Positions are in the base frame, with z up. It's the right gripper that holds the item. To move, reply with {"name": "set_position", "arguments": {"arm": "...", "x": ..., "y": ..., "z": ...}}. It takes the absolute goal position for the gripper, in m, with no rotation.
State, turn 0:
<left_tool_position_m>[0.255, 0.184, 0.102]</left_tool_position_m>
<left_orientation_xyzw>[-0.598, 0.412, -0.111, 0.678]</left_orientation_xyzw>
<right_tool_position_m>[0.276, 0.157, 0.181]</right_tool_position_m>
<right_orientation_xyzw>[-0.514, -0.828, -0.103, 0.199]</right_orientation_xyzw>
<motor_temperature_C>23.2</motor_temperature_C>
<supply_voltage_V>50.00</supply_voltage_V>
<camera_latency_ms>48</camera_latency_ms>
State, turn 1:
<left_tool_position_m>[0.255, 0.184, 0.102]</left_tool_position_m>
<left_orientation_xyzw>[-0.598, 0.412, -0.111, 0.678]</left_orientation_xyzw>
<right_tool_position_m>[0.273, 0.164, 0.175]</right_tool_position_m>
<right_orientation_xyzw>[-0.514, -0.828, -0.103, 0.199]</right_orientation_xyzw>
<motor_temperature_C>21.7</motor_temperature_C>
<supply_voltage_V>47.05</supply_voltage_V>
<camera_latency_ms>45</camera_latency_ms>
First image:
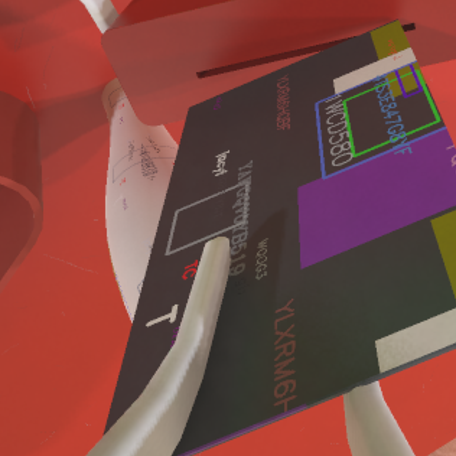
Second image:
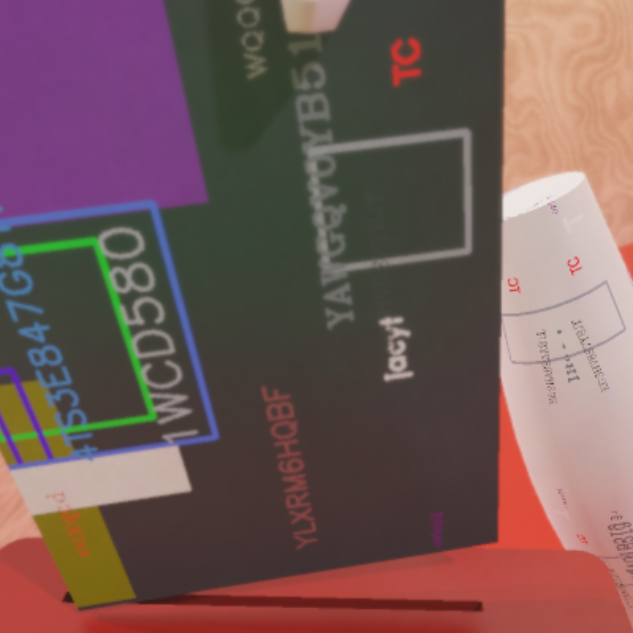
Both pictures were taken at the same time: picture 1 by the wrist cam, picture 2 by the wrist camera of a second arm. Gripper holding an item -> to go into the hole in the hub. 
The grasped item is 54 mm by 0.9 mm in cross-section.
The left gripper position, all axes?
[0.255, 0.184, 0.102]
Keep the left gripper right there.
{"name": "set_position", "arguments": {"arm": "left", "x": 0.255, "y": 0.184, "z": 0.102}}
